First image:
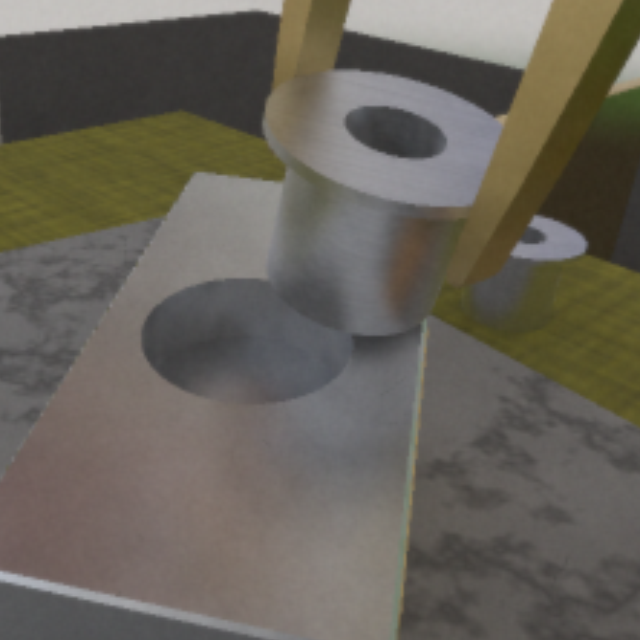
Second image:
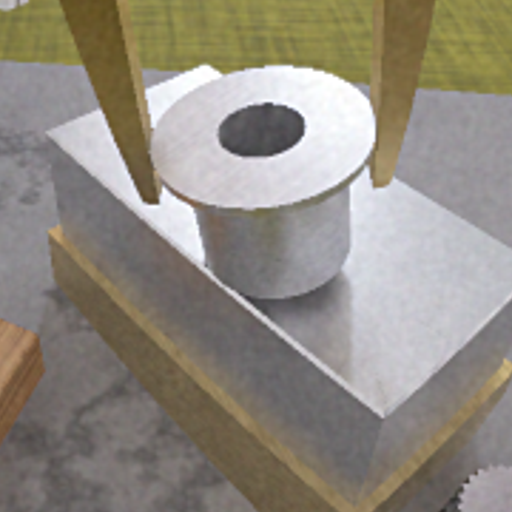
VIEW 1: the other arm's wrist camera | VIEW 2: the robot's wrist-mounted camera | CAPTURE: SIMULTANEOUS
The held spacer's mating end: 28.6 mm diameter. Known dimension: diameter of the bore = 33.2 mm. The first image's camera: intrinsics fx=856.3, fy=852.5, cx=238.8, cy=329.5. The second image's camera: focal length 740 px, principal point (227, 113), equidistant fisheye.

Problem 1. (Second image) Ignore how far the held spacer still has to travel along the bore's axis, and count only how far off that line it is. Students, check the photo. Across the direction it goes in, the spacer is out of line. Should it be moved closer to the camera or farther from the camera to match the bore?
Farther

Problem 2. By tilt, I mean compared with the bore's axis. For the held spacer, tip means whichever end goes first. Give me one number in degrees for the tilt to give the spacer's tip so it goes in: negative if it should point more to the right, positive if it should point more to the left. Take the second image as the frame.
+8°

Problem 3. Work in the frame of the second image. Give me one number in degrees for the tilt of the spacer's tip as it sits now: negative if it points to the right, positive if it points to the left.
-8°

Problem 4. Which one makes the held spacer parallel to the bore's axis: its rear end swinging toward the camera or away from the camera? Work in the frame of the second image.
away

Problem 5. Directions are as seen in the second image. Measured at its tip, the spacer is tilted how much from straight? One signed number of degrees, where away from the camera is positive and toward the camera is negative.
+4°
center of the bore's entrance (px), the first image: (246, 335)
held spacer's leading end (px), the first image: (350, 277)
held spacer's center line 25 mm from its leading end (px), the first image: (391, 145)
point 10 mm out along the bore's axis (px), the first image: (249, 281)
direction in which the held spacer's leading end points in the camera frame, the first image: [-0.15, 0.74, 0.66]
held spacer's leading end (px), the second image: (277, 241)
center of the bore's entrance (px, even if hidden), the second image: (273, 188)
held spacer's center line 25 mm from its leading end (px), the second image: (263, 140)
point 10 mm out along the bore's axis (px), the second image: (275, 150)
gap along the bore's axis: 3.6 mm
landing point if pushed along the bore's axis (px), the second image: (276, 254)
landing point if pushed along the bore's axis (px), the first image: (348, 295)

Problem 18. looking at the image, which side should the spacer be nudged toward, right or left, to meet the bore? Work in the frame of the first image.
left

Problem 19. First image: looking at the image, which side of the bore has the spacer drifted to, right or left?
right
